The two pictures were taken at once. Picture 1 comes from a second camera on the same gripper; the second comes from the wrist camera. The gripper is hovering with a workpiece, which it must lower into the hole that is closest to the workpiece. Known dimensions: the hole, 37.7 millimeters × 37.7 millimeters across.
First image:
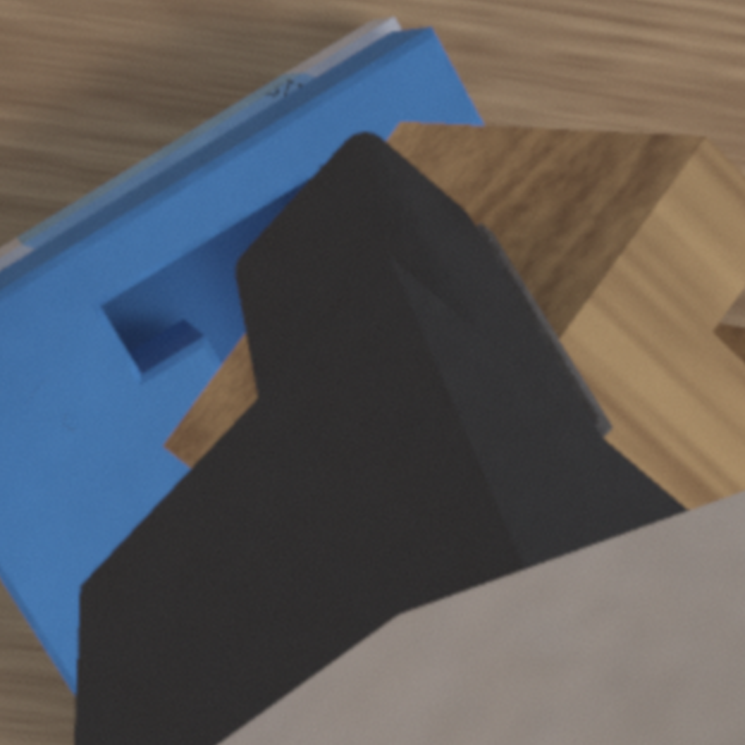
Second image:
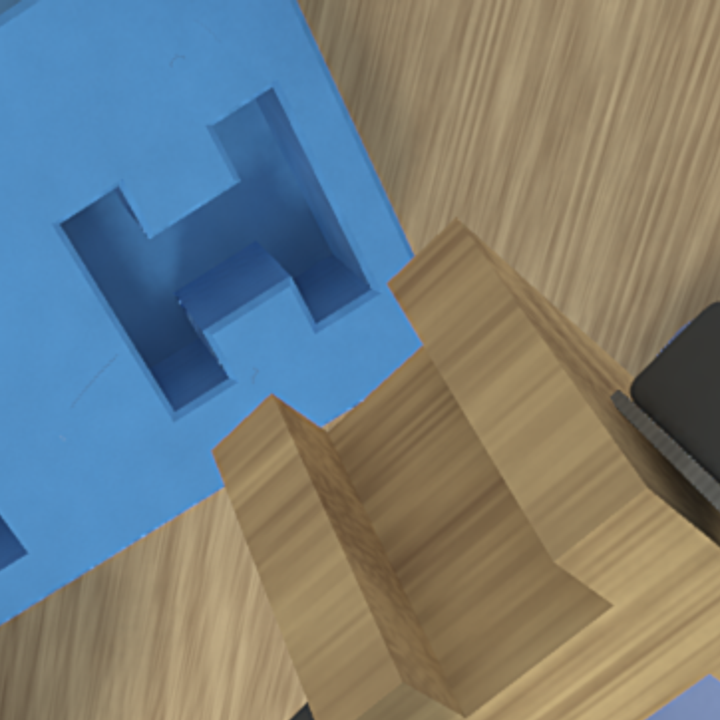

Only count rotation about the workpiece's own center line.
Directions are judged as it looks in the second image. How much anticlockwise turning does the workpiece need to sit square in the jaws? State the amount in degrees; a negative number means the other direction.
-0.4
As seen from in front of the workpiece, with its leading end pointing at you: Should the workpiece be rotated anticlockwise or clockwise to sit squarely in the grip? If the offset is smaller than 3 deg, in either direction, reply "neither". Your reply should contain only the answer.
neither
